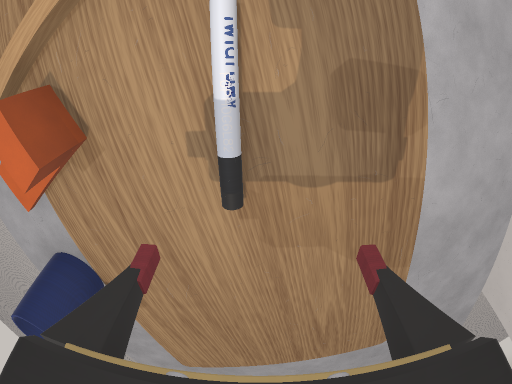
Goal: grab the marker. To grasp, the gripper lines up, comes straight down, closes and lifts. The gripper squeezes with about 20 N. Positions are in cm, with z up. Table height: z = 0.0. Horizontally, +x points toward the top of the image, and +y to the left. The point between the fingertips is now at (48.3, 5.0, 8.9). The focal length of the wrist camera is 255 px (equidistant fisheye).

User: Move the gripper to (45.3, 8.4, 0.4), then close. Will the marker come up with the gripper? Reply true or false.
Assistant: false
